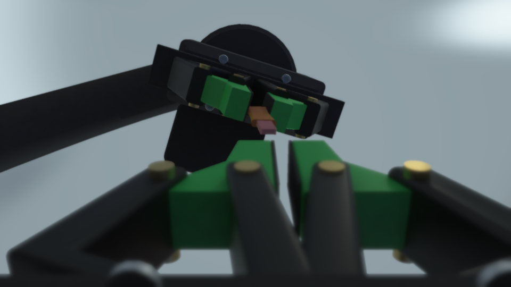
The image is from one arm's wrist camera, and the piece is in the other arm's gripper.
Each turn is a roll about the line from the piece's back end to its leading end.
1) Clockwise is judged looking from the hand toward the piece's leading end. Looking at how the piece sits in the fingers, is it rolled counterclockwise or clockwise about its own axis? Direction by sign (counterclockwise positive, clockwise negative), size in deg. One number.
-15

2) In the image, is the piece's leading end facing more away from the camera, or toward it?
toward

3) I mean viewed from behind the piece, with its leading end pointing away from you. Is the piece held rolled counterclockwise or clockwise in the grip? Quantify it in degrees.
clockwise, 15°
